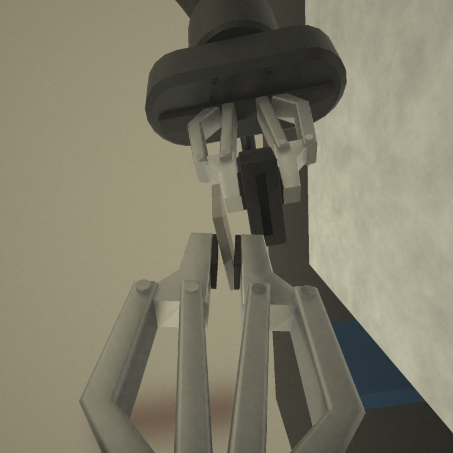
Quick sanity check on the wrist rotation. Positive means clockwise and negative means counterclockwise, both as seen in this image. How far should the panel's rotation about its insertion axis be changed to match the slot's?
2°
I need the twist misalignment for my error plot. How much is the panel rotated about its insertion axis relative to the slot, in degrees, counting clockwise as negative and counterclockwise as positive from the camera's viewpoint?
2°
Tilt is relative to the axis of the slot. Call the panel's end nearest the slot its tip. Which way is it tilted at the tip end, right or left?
left
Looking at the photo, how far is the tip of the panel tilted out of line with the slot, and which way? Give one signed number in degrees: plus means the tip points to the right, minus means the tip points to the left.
-3°
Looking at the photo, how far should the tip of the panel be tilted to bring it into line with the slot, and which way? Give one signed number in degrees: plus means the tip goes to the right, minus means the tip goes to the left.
3°
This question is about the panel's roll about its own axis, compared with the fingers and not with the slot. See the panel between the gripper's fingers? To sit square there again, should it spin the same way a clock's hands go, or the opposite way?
It should spin the same way as a clock's hands, by 13°.
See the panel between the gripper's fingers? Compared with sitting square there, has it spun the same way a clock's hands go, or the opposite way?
It has spun the opposite way to a clock's hands, by 13°.
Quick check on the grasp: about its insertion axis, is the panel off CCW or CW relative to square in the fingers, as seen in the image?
CCW
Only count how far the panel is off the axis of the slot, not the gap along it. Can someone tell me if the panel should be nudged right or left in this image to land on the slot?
It should be nudged right.
